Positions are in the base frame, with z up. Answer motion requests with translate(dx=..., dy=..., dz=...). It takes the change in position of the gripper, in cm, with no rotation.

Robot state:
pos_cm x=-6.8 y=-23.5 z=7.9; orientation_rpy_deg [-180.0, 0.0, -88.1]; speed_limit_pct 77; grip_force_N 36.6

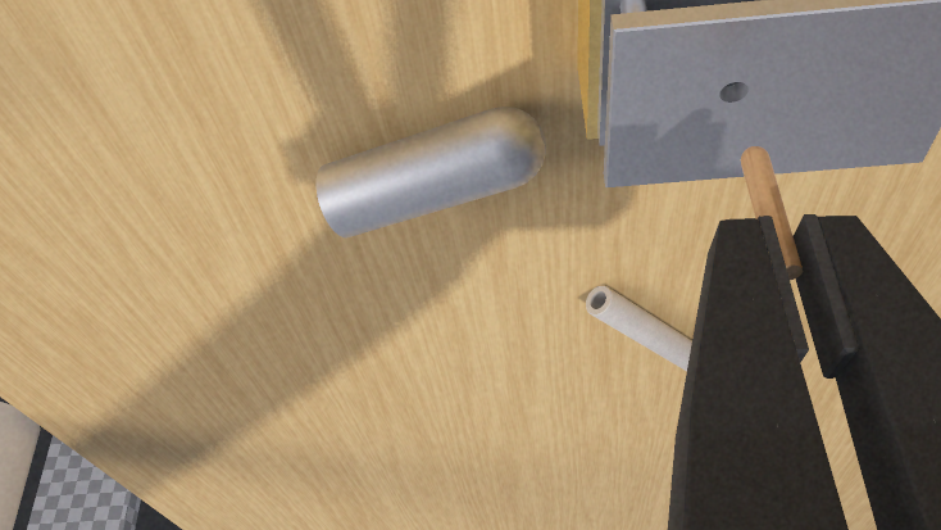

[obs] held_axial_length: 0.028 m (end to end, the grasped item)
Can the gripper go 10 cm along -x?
translate(dx=-10.0, dy=0.0, dz=0.0)
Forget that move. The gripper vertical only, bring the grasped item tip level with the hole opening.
translate(dx=0.0, dy=0.0, dz=-1.6)
